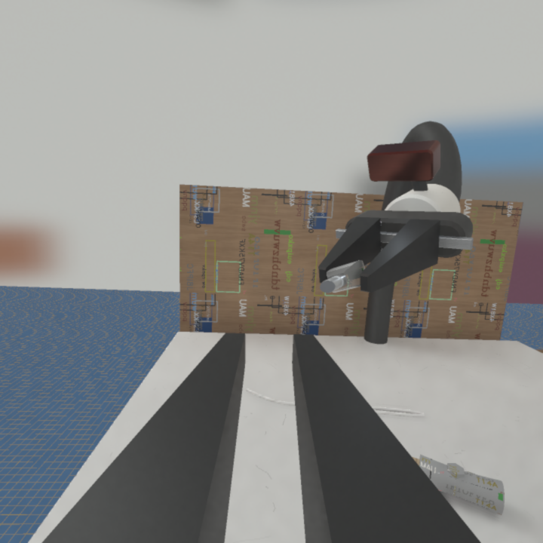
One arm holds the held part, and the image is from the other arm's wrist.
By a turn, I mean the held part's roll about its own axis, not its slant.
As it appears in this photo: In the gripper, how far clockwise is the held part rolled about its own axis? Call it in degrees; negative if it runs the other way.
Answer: -23
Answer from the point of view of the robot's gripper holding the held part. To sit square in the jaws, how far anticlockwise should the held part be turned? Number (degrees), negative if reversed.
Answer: 23
